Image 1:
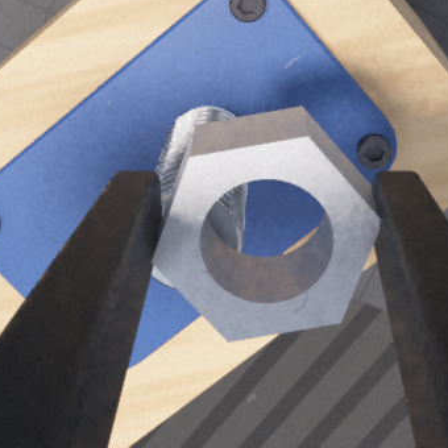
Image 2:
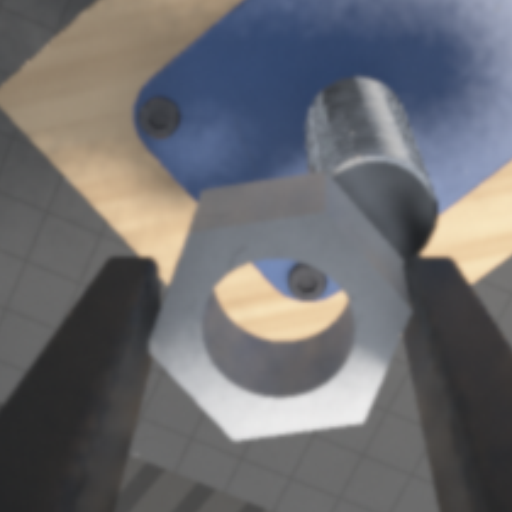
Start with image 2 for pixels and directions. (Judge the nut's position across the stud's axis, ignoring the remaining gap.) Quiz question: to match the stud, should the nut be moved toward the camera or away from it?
Toward it

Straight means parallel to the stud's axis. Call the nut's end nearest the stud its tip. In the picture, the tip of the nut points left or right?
right

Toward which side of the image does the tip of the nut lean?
Right

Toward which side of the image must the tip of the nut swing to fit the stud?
Left

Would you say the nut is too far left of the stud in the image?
Yes
